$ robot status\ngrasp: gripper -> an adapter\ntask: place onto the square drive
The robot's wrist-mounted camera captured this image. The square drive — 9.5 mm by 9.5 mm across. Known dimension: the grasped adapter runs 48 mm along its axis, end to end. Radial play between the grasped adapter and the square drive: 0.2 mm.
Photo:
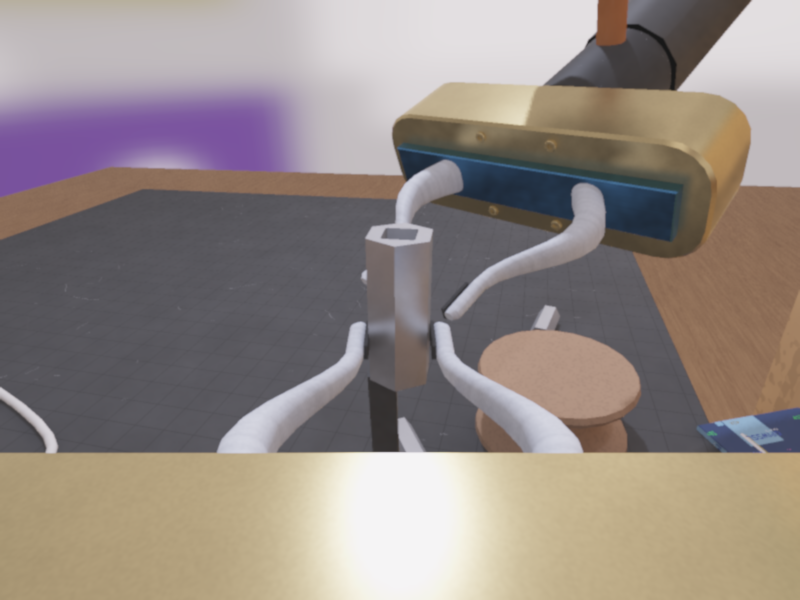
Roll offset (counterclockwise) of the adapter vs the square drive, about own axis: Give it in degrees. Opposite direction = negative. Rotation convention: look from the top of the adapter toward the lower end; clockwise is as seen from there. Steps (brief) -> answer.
Across its lower end, its midline runs from [373, 370] to [427, 375]
Matched to the square drive, that would run from [372, 373] to [427, 373]
So it's rolled about 8° clockwise
Answer: -8

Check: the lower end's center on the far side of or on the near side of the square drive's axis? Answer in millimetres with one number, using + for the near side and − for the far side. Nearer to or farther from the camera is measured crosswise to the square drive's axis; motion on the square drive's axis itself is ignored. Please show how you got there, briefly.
Lower end at [399, 373], square drive at [382, 368]
Gap along the axis ≈ 1.4 mm
Pushed straight on, it lands at [400, 376]
Its miss has a component of 9.0 px to the near side
Scale that way ≈ 1.74 px/mm
Offset = 9.0 / 1.74 = 5.2 mm
Answer: +5.2

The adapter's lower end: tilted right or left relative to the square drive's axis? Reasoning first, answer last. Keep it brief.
Lower end at [399, 373]
30 mm back along its center line: [399, 290]
If it were straight, that would be at [397, 290]
The difference has a component of 2.7 px right
At about 3.33 px/mm, that's 2.7 / 3.33 = 0.8 mm
Its top leans asin(0.8 / 30) = 2° that way, so its lower end points left
Answer: Left

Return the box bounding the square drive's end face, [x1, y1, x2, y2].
[367, 360, 396, 377]

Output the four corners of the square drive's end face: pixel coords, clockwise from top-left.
[368, 360], [396, 360], [395, 376], [367, 377]

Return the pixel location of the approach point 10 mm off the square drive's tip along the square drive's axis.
[380, 343]

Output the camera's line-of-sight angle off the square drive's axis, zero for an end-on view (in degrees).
56°
